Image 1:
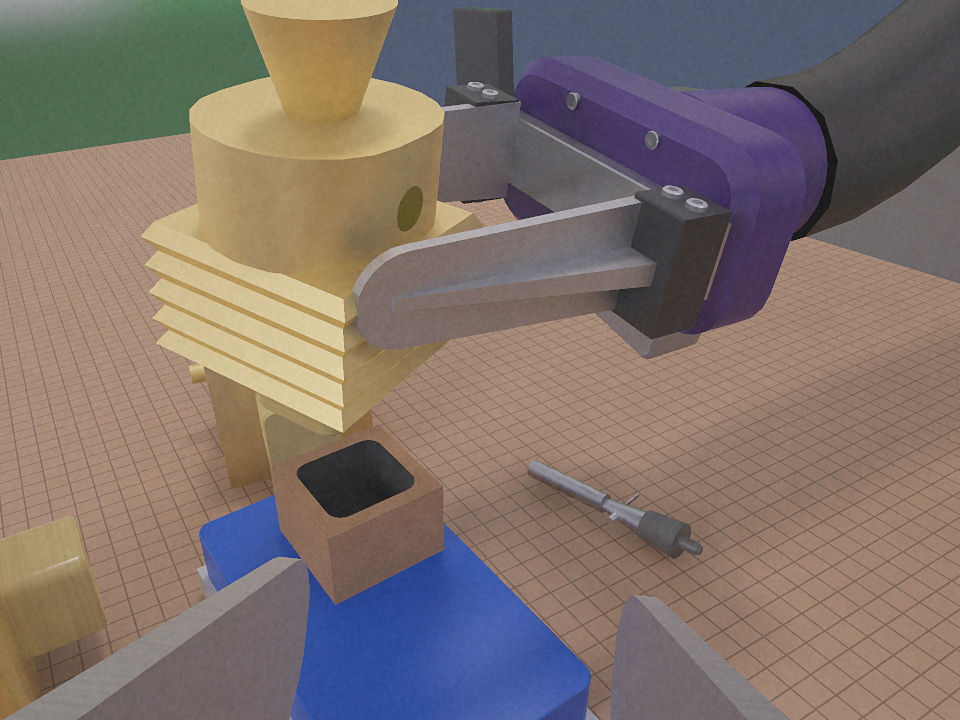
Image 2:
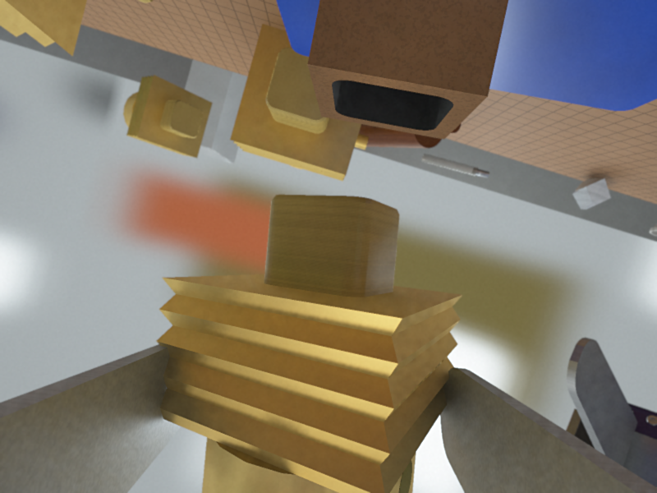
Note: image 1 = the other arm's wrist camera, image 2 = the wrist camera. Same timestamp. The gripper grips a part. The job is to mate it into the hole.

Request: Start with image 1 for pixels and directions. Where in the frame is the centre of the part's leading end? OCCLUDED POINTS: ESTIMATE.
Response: [323, 397]
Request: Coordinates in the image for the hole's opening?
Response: [355, 476]
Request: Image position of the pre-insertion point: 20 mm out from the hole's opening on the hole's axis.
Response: [350, 419]
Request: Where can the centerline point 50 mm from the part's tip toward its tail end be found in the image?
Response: [323, 232]
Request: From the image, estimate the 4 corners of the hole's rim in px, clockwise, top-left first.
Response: [290, 469], [373, 436], [421, 483], [334, 522]
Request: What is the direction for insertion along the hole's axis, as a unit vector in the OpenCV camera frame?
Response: [-0.01, 0.85, 0.52]
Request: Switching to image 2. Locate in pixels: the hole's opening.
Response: [388, 108]
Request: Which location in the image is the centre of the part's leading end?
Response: [338, 202]
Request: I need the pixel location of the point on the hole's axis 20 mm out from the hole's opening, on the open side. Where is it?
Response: [371, 189]
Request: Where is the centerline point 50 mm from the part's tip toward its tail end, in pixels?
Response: [320, 396]
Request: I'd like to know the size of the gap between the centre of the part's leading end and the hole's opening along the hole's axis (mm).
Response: 25 mm
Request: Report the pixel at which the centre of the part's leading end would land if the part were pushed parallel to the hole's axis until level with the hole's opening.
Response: [357, 107]
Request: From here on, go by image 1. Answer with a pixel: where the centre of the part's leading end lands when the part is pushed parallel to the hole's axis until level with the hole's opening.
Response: [330, 467]
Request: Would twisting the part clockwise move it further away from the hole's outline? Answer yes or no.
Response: No
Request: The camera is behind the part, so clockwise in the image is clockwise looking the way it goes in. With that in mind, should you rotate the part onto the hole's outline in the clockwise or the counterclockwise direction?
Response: Rotate it in the clockwise direction.
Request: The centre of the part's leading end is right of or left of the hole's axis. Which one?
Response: left
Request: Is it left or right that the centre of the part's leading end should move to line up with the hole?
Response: right
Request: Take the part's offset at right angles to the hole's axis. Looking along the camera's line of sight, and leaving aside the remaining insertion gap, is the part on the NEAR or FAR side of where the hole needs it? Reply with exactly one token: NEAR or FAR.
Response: FAR
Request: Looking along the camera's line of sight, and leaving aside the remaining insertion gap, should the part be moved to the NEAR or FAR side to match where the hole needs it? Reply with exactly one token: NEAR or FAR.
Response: NEAR
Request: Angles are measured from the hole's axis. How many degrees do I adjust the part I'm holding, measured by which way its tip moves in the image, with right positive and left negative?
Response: 5°
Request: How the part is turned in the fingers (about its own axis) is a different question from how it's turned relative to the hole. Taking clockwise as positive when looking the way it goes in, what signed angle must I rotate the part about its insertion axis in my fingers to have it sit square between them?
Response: 27°
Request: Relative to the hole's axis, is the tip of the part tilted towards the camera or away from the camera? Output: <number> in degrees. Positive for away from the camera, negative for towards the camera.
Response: 5
